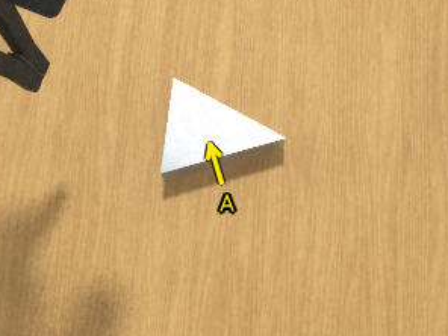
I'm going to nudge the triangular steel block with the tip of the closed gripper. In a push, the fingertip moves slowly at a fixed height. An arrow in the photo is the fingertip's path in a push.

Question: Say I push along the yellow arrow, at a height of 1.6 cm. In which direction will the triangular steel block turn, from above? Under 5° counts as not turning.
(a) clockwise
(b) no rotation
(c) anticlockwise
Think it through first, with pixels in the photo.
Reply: The push goes from (221, 183) to (210, 144).
In the photo, it goes mostly up.
The center of mass is at (207, 134).
The push's line passes through the center of mass.
Pushing up, through the center of mass, slides it with almost no turn.
Answer: b
